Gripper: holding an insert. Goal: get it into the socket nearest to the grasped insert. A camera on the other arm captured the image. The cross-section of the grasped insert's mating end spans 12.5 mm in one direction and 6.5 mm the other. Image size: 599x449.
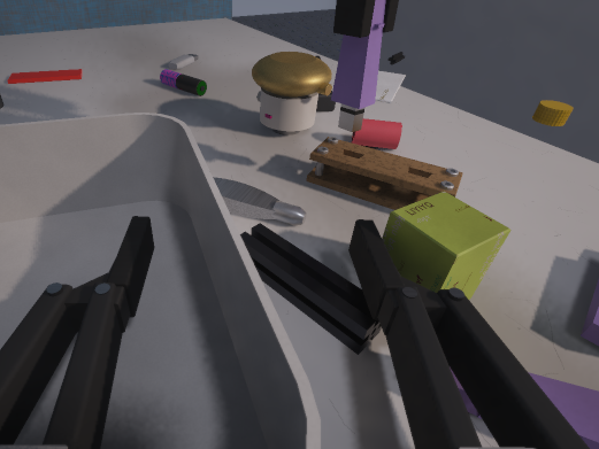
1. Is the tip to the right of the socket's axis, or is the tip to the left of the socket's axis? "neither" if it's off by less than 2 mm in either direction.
left
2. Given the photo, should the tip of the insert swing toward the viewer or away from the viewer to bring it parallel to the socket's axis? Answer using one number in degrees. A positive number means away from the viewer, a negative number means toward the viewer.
0.7
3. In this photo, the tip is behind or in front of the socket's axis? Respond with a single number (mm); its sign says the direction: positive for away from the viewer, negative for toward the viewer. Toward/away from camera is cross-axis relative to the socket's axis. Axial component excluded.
0
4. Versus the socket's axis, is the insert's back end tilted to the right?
no
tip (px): [348, 128]
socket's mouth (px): [352, 154]
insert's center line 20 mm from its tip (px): [353, 93]
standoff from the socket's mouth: 15 mm
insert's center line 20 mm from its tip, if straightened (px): [355, 93]
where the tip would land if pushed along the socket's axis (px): [343, 152]
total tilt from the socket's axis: 3.0°
